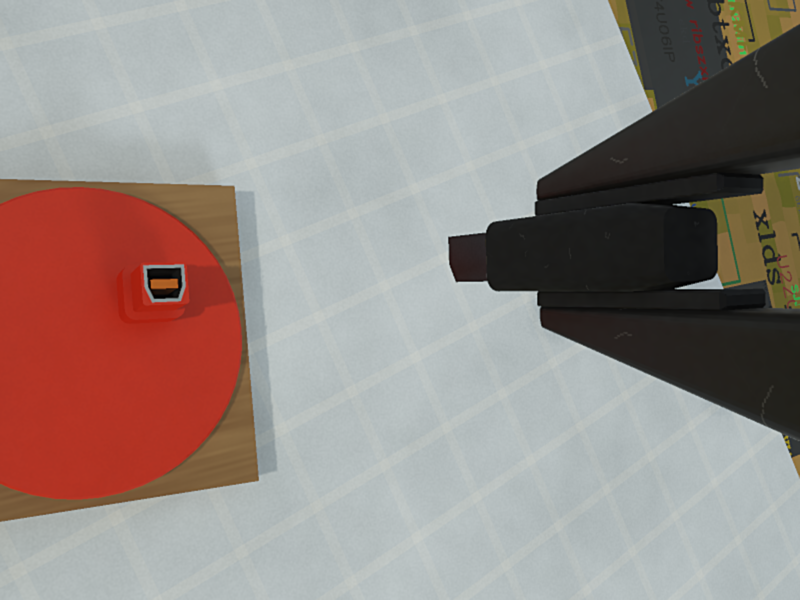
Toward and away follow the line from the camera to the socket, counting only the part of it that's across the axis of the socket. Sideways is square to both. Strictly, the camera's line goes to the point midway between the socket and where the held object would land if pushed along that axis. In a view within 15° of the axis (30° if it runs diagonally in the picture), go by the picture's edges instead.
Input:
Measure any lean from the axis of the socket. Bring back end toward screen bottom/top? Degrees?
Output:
Toward screen top, 8°

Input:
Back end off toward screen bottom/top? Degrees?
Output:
Toward screen bottom, 8°

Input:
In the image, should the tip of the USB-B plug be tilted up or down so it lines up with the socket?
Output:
down

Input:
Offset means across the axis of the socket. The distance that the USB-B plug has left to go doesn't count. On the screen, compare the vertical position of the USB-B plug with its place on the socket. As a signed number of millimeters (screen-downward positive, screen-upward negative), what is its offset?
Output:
+20.8 mm

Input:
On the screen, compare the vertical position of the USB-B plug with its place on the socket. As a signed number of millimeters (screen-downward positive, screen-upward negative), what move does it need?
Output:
-20.8 mm

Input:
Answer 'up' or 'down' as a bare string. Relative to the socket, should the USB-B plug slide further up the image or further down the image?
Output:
up

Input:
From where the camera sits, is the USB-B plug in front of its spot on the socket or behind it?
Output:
behind

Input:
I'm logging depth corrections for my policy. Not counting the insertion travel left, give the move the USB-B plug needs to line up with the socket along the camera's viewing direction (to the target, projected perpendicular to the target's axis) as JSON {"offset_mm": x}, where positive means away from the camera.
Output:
{"offset_mm": -22.3}
